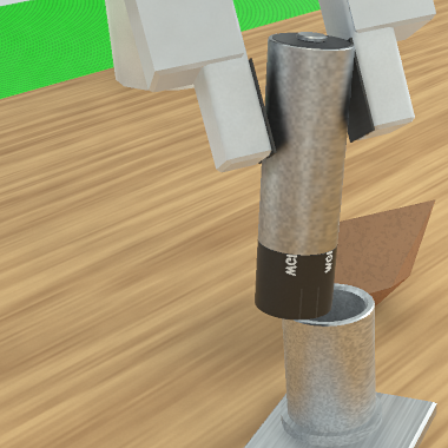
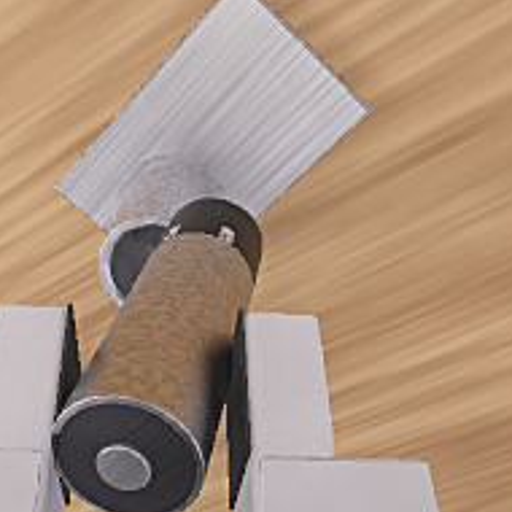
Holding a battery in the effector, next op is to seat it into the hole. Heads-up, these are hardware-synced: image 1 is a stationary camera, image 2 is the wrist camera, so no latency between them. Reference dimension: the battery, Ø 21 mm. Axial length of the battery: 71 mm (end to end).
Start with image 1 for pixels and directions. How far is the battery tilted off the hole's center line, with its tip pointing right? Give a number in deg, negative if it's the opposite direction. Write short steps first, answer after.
Tip at (293, 304)
50 mm back along its center line: (306, 122)
If it were straight, that would be at (283, 124)
The difference has a component of 22.2 px right
At about 4.04 px/mm, that's 22.2 / 4.04 = 5.5 mm
Its back end leans asin(5.5 / 50) = 6° that way, so its tip points left
Final answer: -6
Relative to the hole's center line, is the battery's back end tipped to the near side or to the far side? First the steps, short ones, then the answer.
If it were straight, the battery would be seen about 63° from end-on
It's seen about 66° from end-on
Its back end leans 66 - 63 = 3° to the far side, so its tip points to the near side
Final answer: Far side
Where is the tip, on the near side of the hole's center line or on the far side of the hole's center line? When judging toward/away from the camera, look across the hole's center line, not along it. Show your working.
Image 1: tip at (293, 304), hole at (327, 303)
Image 2: tip at (214, 243), hole at (154, 270)
Let g be the gap along the axis, d the offset away from image 1's camera, and s the offset to the right in image 1
s ≈ -9.6 mm
In image 1 it looks -0.1 mm out along the axis: 0.89 g + 0.45 d + 0.01 s = -0.1
In image 2 it looks -8.8 mm out along the axis: 0.46 g + 0.89 d - 0.07 s = -8.8
Solving: g = 7.3 mm, d = -14.4 mm
Final answer: Near side
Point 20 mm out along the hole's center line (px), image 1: (325, 238)
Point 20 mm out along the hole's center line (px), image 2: (143, 313)
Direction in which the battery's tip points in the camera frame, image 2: [0.23, -0.47, 0.85]
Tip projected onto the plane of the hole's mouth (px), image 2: (215, 230)
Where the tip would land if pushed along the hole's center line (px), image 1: (294, 328)
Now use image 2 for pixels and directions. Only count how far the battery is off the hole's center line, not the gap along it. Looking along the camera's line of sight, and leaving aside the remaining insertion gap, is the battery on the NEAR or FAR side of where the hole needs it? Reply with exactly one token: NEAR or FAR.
NEAR
